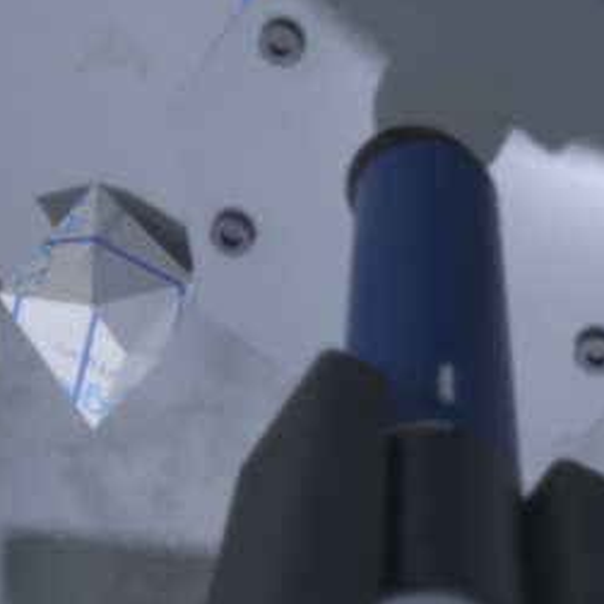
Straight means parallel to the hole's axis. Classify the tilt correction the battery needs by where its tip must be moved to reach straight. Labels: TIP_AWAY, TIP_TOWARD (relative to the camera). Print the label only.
TIP_AWAY
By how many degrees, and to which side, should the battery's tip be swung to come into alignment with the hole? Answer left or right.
10 degrees, right
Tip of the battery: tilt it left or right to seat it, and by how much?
Right by 10°
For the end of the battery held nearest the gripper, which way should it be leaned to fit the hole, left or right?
left
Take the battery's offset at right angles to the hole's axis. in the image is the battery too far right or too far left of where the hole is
too far right
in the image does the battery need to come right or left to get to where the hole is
left
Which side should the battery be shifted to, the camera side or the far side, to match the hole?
The far side, 5.2 mm.
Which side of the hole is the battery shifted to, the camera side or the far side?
The camera side, 5.2 mm.
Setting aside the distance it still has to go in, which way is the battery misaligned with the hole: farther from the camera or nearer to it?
Nearer
